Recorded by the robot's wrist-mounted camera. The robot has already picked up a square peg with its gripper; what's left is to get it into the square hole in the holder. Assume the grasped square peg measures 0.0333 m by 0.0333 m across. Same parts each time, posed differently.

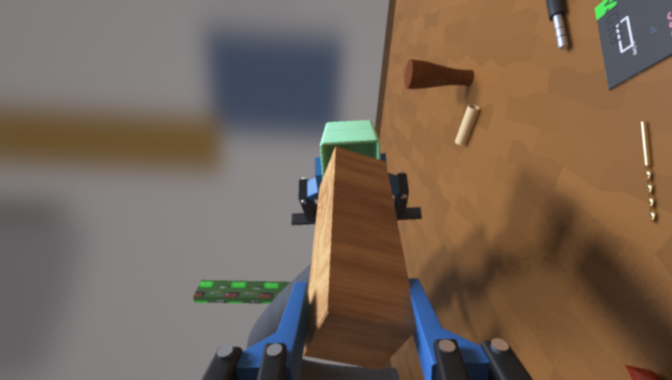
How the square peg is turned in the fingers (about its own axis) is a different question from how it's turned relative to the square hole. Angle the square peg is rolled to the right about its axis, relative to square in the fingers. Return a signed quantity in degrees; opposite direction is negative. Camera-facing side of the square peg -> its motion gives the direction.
23
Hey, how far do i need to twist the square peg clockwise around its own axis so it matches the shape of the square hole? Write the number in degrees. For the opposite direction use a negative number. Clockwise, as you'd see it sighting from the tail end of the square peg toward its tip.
-23
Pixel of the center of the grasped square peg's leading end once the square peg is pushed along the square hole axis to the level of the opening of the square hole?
(351, 169)
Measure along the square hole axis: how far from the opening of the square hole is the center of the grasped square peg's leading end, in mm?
9.2 mm

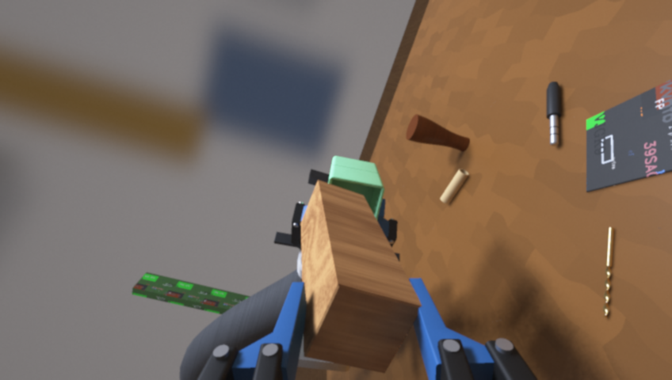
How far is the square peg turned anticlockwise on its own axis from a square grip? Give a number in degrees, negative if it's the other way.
-26
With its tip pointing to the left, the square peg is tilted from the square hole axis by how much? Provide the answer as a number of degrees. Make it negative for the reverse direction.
8
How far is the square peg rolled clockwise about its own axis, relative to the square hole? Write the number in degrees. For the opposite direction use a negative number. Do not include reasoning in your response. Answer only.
11
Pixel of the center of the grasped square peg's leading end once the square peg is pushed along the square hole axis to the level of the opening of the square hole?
(332, 204)
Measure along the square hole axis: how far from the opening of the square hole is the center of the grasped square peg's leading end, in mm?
8.0 mm

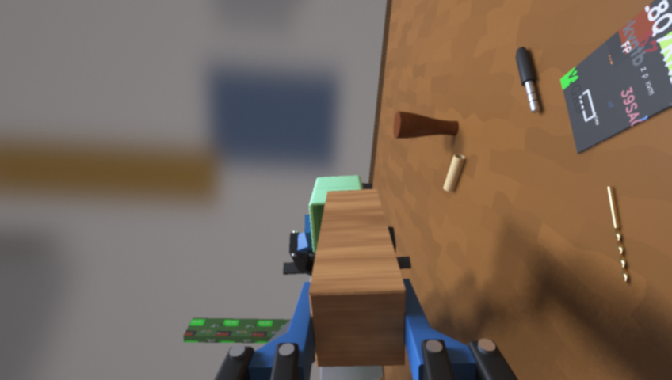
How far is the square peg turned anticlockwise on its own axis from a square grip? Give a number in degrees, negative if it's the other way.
0
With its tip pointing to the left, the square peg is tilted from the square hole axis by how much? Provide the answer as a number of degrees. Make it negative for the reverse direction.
-1
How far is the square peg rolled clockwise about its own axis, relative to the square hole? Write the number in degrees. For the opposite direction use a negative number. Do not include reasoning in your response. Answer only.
0
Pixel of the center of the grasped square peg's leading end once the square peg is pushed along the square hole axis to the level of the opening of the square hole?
(352, 212)
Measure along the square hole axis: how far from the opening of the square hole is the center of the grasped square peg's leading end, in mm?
0.6 mm

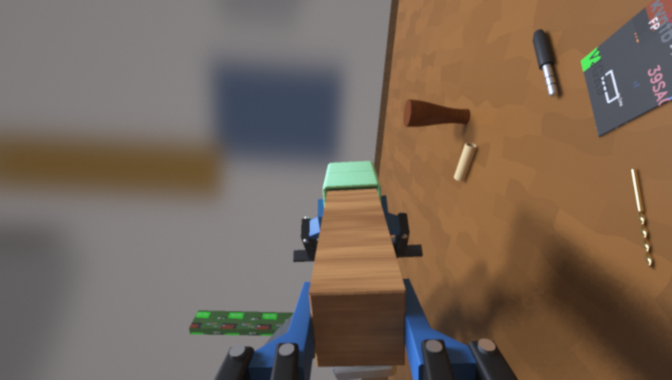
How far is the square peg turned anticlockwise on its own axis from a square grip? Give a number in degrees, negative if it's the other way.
0
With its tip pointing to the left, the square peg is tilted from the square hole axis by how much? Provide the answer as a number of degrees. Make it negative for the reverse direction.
0
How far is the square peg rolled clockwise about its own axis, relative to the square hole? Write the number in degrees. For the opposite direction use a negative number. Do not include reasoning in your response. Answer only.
0
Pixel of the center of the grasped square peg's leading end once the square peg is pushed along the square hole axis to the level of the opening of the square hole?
(352, 211)
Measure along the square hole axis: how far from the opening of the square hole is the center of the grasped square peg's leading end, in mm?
0.8 mm

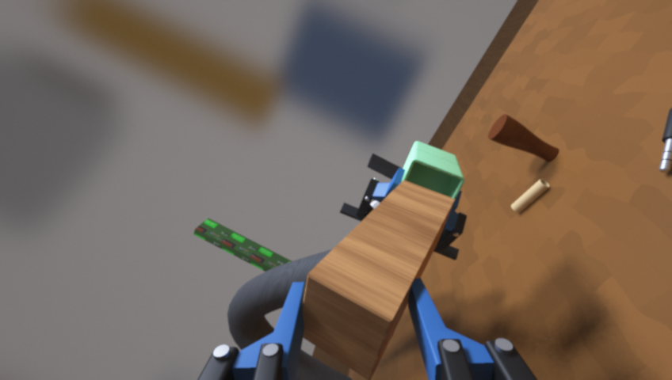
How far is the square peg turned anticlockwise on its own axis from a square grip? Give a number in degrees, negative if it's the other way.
-15
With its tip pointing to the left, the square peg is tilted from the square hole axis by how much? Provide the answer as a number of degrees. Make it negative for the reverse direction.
-15
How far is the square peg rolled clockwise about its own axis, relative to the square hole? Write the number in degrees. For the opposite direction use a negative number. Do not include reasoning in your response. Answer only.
-7
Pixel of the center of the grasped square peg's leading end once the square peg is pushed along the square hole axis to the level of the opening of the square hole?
(421, 194)
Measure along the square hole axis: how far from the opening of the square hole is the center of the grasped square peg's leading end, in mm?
31.2 mm

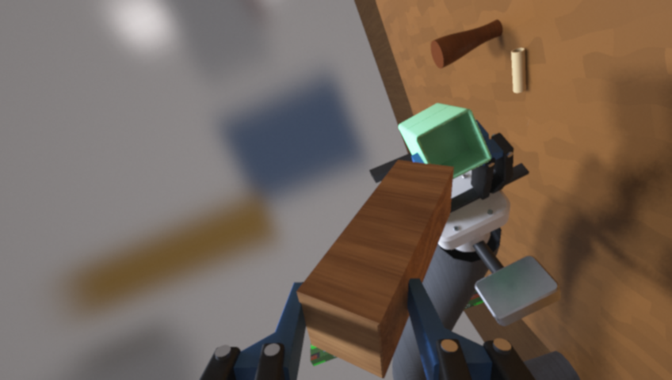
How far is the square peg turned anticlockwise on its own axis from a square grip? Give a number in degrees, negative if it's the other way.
4
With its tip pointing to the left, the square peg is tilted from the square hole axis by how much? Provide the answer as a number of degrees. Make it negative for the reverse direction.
-28
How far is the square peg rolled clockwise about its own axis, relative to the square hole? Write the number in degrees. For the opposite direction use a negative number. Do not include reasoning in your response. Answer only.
26
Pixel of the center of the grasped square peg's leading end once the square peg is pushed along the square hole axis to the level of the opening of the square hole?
(416, 176)
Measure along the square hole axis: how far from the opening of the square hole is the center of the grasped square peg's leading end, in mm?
21.8 mm

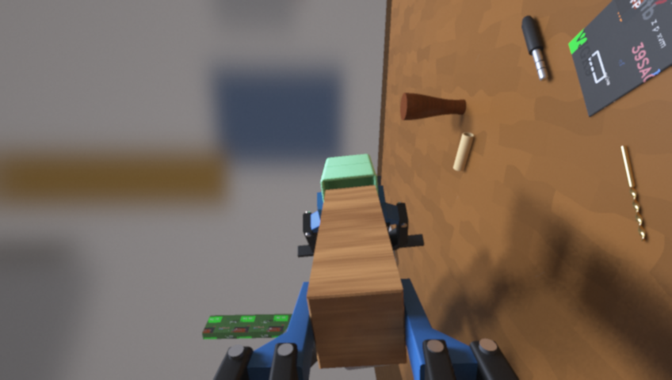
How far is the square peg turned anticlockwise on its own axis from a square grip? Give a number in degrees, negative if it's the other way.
3
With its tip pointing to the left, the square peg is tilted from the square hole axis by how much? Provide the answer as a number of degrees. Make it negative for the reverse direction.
0
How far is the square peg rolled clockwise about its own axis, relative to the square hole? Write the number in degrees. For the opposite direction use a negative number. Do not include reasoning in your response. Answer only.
0
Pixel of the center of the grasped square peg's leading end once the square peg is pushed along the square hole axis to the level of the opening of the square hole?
(352, 205)
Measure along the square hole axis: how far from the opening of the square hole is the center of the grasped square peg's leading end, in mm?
8.8 mm

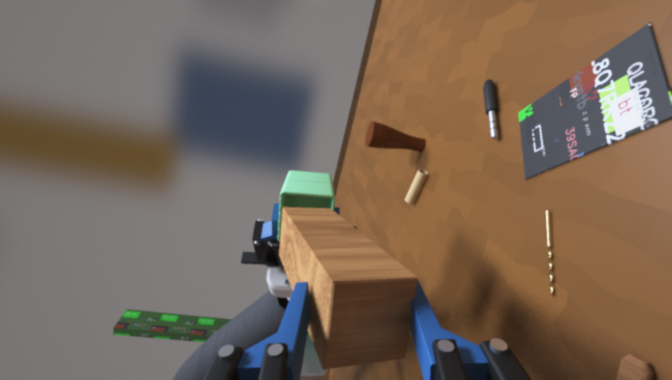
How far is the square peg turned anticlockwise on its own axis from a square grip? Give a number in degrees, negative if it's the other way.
-10
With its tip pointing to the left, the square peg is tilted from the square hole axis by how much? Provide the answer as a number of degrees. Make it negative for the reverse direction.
14
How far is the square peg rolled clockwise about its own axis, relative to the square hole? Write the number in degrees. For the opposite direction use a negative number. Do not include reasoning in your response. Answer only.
2
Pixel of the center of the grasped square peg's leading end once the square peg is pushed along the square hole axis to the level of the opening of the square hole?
(305, 223)
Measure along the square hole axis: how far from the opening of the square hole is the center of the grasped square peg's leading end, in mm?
14.3 mm
